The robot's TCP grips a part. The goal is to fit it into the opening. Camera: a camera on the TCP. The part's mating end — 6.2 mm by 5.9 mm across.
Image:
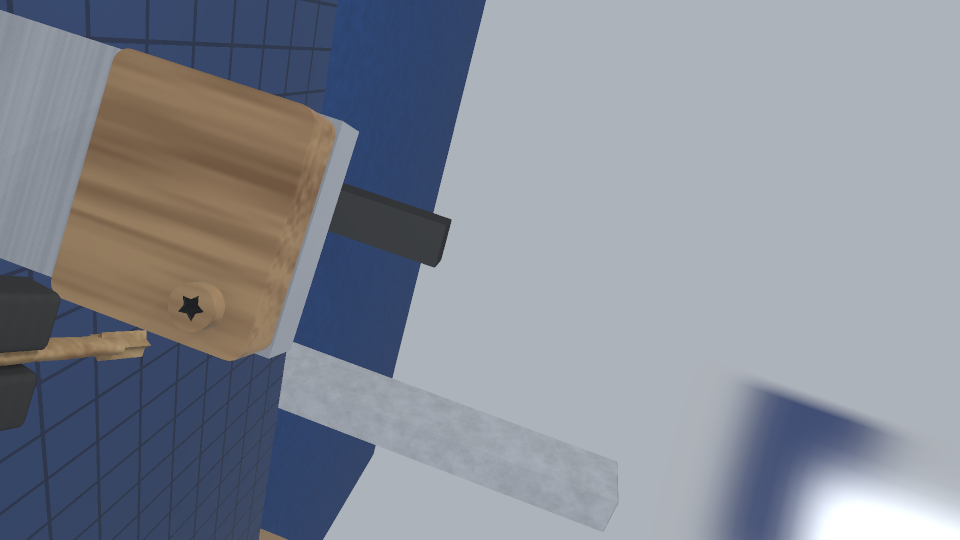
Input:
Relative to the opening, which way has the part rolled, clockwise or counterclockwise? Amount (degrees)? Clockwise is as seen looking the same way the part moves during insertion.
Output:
10° counterclockwise
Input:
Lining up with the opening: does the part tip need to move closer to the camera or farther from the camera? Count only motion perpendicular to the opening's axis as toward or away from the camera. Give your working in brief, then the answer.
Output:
Tip at (141, 342), opening at (190, 307)
Gap along the axis ≈ 11.3 mm
Pushed straight in, it lands at (174, 335)
Its miss has a component of 22.0 px farther from the camera
Scale that way ≈ 3.7 px/mm
Offset = 22.0 / 3.7 = 5.9 mm
=> closer
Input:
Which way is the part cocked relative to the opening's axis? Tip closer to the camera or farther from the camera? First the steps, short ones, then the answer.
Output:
Tip at (141, 342)
20 mm back along its center line: (48, 349)
If it were straight, that would be at (66, 359)
The difference has a component of 18.5 px farther from the camera
At about 4.62 px/mm, that's 18.5 / 4.62 = 4.0 mm
Its back end leans asin(4.0 / 20) = 12° that way, so its tip points closer to the camera
=> closer
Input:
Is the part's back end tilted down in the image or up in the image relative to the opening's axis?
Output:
up
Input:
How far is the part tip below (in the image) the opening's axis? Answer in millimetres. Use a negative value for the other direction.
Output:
6.0
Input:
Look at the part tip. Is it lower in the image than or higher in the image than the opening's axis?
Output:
lower
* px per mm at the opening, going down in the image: 4.0
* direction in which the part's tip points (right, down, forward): [0.33, 0.06, 0.94]
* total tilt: 14°
